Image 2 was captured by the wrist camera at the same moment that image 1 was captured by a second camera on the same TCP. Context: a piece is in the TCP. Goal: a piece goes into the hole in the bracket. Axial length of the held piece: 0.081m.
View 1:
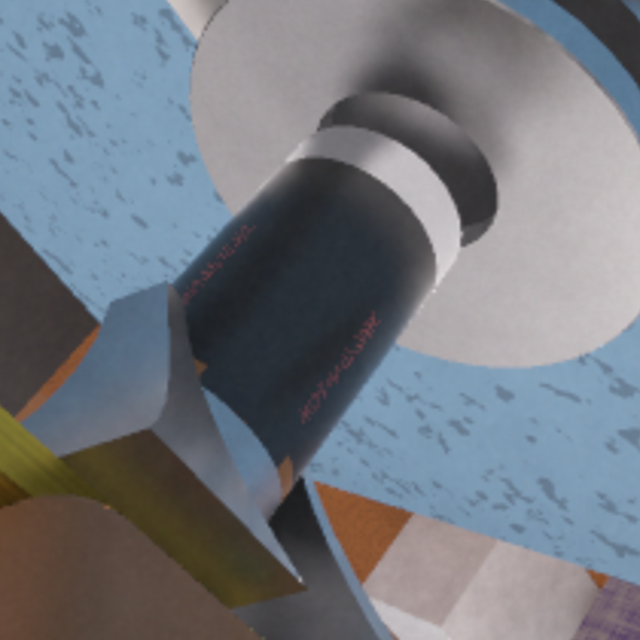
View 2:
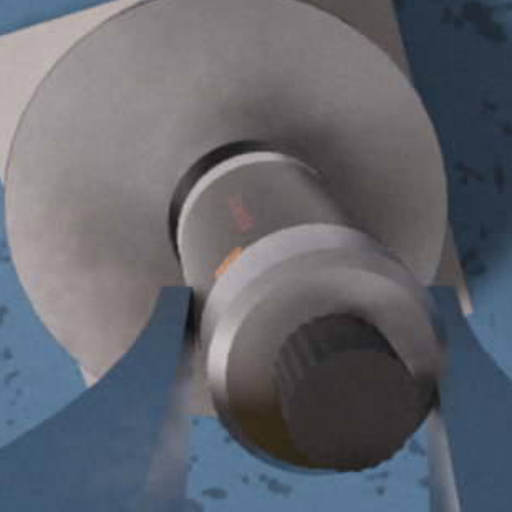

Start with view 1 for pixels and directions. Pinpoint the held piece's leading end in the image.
(378, 202)
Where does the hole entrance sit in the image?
(403, 176)
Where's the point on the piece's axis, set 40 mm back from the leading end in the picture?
(245, 365)
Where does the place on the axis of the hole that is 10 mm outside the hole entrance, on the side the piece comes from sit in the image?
(376, 215)
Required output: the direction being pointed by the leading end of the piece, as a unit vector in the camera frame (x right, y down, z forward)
[0.55, -0.67, 0.50]
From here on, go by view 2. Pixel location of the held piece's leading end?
(260, 232)
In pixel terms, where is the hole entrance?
(253, 224)
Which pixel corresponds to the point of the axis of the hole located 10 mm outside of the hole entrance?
(256, 237)
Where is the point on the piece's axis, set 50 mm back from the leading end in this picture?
(307, 320)
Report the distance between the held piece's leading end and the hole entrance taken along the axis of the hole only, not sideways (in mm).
8 mm
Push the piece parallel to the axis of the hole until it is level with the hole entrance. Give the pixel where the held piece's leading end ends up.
(258, 221)
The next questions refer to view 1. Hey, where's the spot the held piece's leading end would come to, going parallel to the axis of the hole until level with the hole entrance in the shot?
(399, 171)
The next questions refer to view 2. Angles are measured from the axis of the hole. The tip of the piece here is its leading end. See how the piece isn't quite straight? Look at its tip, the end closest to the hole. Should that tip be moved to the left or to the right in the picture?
Right
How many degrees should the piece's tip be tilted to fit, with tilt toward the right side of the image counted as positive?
5°
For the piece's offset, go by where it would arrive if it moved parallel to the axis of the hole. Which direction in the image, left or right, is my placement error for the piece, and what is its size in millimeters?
Right, 1 mm
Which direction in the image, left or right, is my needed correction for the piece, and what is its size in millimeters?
Left, 1 mm
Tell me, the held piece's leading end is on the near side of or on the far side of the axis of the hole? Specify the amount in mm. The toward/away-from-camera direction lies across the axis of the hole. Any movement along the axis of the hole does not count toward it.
0 mm
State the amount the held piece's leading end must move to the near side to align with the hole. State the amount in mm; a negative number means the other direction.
0
